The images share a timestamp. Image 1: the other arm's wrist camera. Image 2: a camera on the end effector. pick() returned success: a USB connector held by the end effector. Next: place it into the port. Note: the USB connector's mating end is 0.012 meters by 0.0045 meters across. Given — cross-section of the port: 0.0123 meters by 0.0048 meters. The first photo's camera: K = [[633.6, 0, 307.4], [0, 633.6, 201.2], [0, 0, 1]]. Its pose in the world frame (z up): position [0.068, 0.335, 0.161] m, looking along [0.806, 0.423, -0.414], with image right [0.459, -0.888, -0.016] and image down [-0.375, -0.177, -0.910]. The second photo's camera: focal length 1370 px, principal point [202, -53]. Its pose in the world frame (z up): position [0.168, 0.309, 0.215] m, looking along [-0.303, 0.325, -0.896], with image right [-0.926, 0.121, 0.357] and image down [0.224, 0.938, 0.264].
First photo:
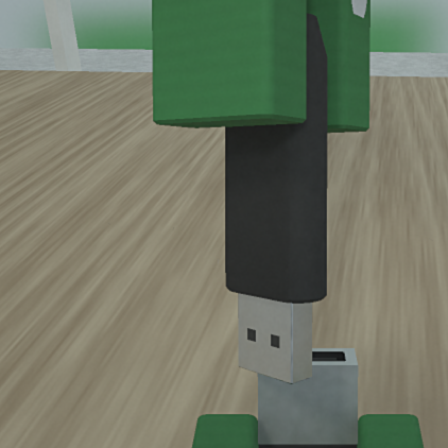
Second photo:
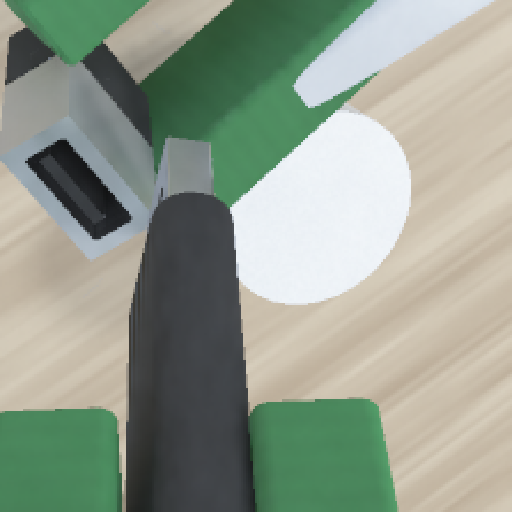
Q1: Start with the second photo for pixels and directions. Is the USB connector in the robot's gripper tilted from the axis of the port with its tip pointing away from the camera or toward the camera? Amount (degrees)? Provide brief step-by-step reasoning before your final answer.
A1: Tip at [177, 186]
30 mm back along its center line: [184, 417]
If it were straight, that would be at [201, 409]
The difference has a component of 7.4 px away from the camera
At about 9.21 px/mm, that's 7.4 / 9.21 = 0.8 mm
Its back end leans asin(0.8 / 30) = 2° that way, so its tip points toward the camera
Answer: toward, 2°
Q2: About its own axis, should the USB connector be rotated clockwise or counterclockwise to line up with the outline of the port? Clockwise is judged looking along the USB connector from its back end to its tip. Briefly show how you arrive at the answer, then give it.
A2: Across its tip, its midline runs from [155, 183] to [199, 189]
Matched to the port, that would run from [158, 196] to [196, 176]
So it's rolled about 44° clockwise
Answer: counterclockwise
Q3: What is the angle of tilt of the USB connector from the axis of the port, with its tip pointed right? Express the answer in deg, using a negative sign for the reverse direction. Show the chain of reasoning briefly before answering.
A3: Tip at [177, 186]
30 mm back along its center line: [184, 417]
If it were straight, that would be at [201, 409]
The difference has a component of 17.8 px left
At about 12.38 px/mm, that's 17.8 / 12.38 = 1.4 mm
Its back end leans asin(1.4 / 30) = 3° that way, so its tip points right
Answer: 3
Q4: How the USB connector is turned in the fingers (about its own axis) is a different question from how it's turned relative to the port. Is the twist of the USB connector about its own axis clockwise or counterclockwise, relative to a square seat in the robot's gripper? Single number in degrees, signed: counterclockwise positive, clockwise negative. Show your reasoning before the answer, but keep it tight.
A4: Across its tip, its midline runs from [155, 183] to [199, 189]
Square in the fingers, that would run from [155, 187] to [200, 185]
So it's rolled about 12° clockwise
Answer: -12
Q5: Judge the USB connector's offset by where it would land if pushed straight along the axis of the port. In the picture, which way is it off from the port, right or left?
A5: right
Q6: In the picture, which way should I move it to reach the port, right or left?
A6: left
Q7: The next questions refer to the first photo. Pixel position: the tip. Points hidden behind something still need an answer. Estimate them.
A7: [274, 372]
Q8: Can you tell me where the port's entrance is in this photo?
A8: [307, 356]
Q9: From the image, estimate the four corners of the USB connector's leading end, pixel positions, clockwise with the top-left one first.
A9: [237, 367], [258, 361], [313, 377], [291, 385]
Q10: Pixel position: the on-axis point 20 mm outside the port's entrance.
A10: [307, 236]
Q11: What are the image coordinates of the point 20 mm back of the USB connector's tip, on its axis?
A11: [274, 241]
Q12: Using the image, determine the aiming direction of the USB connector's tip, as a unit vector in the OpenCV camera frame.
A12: [0.00, 1.00, 0.04]
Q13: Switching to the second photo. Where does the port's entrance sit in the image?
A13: [79, 190]
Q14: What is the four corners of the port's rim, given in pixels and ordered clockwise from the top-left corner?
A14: [23, 160], [64, 136], [134, 219], [95, 241]
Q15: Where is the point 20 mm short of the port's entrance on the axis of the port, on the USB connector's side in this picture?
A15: [80, 328]
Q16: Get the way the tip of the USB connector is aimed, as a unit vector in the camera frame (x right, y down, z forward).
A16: [-0.03, -0.47, 0.88]
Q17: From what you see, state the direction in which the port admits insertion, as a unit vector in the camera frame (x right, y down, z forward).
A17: [-0.08, -0.44, 0.89]
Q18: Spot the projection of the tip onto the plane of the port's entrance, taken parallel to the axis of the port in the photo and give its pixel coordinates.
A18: [177, 184]
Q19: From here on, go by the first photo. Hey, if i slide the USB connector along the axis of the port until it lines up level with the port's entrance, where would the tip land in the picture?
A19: [274, 375]
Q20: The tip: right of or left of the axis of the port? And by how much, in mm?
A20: left, 5.3 mm
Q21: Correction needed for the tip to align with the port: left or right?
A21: right
